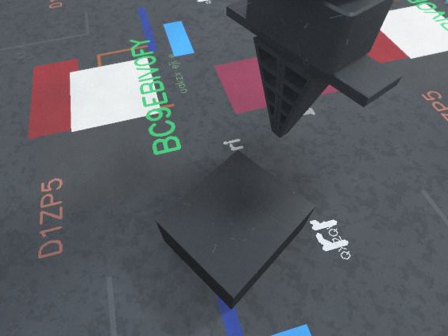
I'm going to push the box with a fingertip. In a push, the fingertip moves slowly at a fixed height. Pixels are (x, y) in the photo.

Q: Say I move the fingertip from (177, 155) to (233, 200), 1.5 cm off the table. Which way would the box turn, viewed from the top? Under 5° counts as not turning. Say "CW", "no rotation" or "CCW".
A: CW

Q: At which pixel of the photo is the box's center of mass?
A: (234, 224)

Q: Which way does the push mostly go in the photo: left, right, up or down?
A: right
